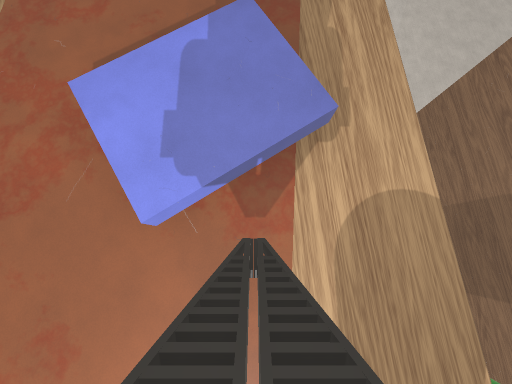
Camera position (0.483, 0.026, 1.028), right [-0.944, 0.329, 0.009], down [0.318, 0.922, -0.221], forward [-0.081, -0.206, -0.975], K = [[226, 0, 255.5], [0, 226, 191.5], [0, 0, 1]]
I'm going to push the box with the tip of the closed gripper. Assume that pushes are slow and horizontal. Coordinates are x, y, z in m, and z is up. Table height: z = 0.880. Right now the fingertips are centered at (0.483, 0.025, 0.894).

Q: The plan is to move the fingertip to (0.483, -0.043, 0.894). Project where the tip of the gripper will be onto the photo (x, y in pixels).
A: (219, 140)

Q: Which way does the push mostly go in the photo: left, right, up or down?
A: up

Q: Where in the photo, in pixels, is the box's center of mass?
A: (205, 103)

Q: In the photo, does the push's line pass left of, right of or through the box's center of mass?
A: Through it

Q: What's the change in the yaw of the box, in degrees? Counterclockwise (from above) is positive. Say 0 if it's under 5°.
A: 0

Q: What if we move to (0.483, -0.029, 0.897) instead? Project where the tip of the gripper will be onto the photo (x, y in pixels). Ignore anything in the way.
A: (225, 157)
